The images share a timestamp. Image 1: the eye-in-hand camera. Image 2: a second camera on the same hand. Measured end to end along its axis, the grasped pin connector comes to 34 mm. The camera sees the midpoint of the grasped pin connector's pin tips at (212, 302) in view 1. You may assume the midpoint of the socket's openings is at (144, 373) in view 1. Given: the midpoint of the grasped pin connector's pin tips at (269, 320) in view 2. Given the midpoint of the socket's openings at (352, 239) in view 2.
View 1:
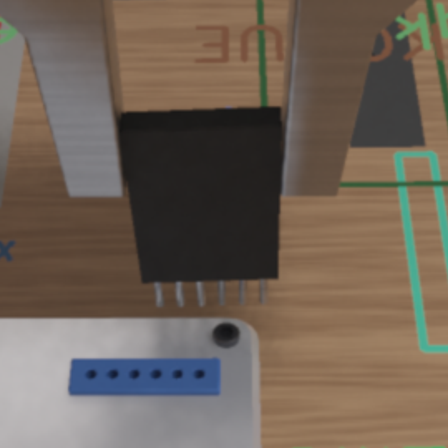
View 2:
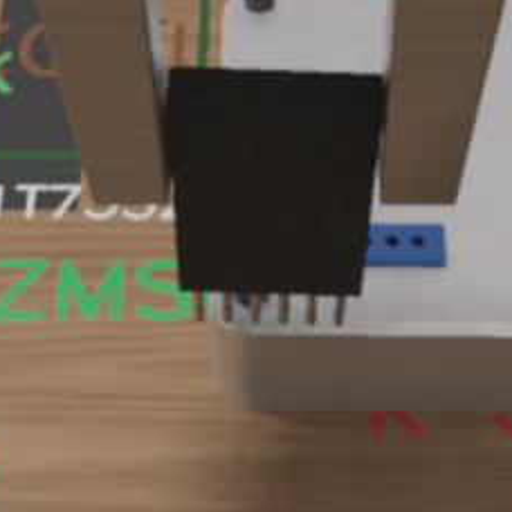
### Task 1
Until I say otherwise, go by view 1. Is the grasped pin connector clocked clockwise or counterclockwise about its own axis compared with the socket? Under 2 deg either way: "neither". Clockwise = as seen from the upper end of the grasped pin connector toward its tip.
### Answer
neither
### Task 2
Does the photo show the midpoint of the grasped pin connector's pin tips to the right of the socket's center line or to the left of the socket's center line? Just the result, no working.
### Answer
right
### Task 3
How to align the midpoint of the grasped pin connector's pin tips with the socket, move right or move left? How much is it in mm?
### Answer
left, 12 mm
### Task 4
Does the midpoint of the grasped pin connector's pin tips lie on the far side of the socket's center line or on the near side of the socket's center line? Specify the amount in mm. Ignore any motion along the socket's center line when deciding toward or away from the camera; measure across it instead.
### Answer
far side, 14 mm
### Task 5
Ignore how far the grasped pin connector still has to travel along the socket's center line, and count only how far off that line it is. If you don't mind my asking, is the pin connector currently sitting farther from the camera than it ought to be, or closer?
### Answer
farther
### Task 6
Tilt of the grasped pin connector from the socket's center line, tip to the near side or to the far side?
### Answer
near side
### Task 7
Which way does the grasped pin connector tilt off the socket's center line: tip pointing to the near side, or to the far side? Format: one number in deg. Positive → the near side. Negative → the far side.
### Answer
+1.7
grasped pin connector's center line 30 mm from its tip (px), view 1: (201, 142)
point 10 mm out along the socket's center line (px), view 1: (139, 330)
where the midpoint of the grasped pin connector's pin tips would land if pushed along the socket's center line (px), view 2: (269, 323)
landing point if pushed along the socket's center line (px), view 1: (212, 304)
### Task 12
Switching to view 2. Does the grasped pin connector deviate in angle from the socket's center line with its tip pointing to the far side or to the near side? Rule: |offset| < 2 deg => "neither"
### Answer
neither
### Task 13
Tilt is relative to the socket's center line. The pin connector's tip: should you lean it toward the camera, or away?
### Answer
toward
